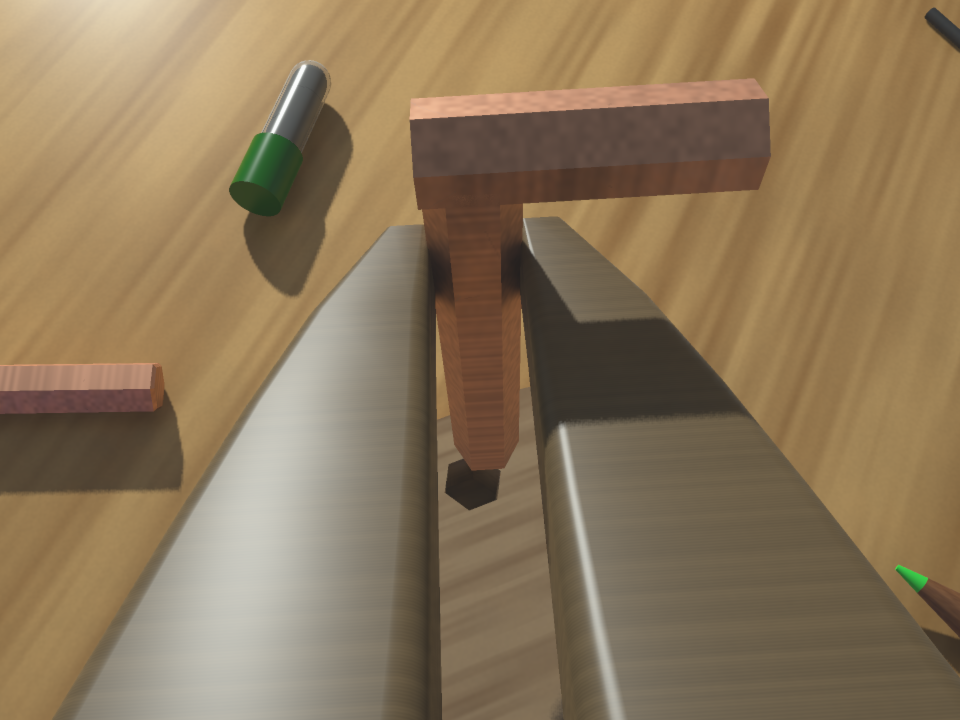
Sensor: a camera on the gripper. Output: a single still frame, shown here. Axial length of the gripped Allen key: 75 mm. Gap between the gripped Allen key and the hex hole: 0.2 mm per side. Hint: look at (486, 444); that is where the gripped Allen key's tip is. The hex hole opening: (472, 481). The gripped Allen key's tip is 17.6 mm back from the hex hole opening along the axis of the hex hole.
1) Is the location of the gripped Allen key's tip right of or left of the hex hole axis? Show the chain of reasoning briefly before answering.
Tip at (486, 444), hex hole at (472, 481)
Gap along the axis ≈ 17.6 mm
Pushed straight in, it lands at (479, 486)
Its miss has a component of 7.1 px right
Scale that way ≈ 6.18 px/mm
Offset = 7.1 / 6.18 = 1.1 mm
Answer: Right
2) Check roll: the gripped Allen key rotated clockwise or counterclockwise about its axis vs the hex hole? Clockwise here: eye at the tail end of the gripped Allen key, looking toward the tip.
Clockwise
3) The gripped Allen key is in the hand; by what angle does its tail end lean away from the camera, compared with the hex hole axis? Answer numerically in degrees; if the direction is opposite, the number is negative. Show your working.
If it were straight, the gripped Allen key would be seen about 23° from end-on
It's seen about 21° from end-on
Its tail end leans 23 - 21 = 2° toward the camera, so its tip points away from the camera
Answer: -2
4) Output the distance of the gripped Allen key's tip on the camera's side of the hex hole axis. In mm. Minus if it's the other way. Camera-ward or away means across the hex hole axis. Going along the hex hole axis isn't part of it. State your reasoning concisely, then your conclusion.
Tip at (486, 444), hex hole at (472, 481)
Gap along the axis ≈ 17.6 mm
Pushed straight in, it lands at (479, 486)
Its miss has a component of 3.9 px toward the camera
Scale that way ≈ 5.81 px/mm
Offset = 3.9 / 5.81 = 0.7 mm
Answer: 0.7
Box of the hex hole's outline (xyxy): [445, 454, 500, 509]
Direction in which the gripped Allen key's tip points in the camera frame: [0.03, 0.43, 0.90]
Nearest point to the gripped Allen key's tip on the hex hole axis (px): (479, 439)
